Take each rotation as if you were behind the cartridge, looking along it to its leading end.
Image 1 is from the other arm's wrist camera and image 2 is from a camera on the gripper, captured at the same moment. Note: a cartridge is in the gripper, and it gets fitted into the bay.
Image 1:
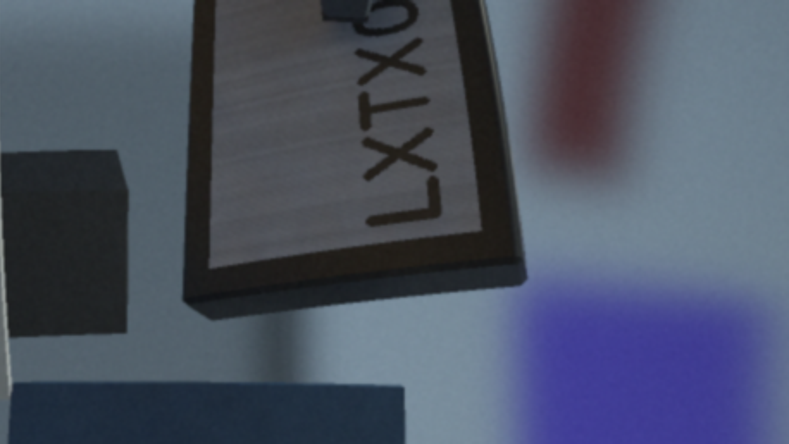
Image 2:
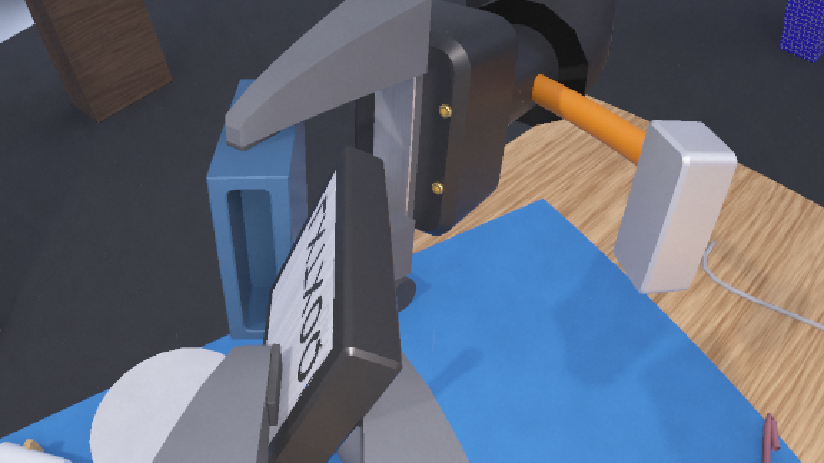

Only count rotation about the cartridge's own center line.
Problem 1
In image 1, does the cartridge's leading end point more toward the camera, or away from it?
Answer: toward

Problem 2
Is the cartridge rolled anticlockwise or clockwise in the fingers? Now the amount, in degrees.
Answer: clockwise, 25 degrees

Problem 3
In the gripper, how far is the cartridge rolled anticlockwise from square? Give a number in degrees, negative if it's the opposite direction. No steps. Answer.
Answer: -25
